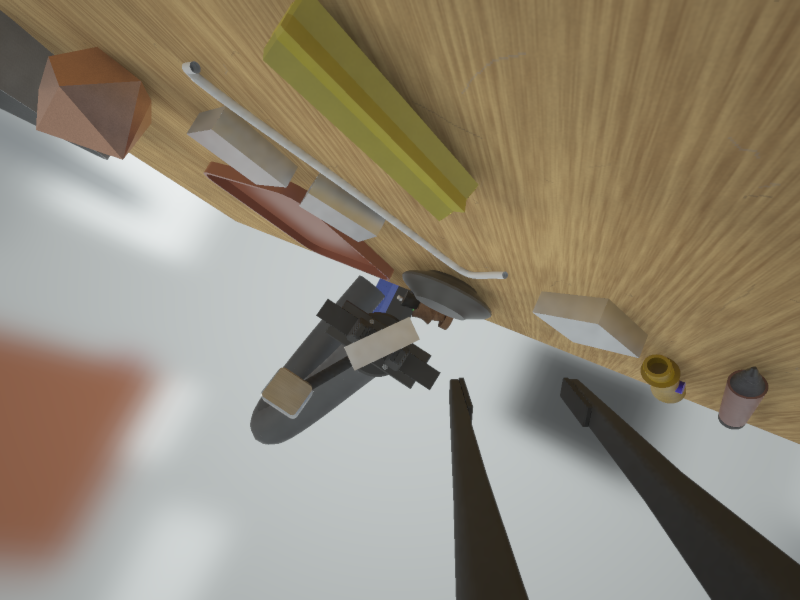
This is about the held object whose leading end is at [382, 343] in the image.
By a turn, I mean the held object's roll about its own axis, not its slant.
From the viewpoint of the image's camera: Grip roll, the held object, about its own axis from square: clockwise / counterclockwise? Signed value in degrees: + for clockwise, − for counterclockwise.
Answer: 32
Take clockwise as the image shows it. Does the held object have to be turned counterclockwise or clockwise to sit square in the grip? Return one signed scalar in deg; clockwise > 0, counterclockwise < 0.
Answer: -32
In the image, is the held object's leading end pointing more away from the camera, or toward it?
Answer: Toward
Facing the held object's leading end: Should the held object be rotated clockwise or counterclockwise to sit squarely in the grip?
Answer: Counterclockwise
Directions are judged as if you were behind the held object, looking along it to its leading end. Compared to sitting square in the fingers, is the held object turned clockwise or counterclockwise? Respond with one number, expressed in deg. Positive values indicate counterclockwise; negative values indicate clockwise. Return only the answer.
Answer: 32
